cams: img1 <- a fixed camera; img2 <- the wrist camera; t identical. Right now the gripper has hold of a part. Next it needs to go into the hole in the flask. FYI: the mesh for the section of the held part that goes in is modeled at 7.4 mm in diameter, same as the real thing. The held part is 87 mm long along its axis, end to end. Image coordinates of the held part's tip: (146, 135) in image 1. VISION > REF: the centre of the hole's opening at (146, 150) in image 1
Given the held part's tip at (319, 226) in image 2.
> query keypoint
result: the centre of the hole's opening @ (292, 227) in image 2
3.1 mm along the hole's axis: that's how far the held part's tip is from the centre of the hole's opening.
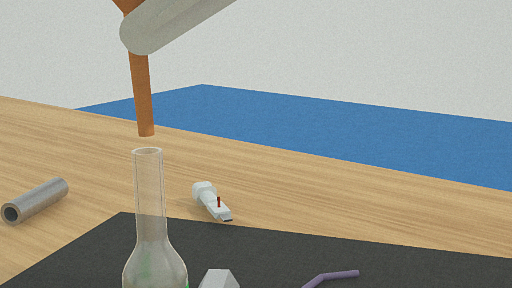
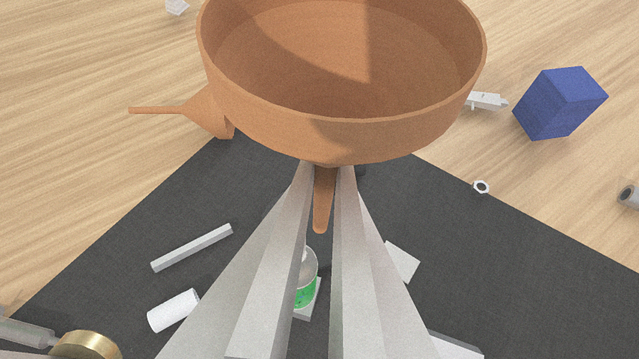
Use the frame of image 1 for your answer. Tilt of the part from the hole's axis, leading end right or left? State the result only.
Right
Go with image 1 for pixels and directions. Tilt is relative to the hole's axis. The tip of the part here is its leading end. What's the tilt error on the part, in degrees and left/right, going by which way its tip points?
2° right
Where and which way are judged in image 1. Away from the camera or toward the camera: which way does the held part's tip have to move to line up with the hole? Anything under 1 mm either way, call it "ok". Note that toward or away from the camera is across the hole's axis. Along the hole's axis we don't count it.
Toward
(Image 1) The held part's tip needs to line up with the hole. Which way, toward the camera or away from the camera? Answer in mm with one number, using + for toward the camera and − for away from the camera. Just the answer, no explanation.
11.2
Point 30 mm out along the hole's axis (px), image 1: (141, 67)
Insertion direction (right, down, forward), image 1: [0.02, 0.97, 0.25]
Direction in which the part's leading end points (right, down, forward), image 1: [0.06, 0.97, 0.25]
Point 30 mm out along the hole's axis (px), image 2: (290, 190)
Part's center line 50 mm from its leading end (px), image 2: (328, 146)
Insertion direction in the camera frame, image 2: [-0.04, 0.53, 0.85]
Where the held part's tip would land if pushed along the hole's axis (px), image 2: (319, 230)
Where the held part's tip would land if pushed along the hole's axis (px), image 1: (147, 143)
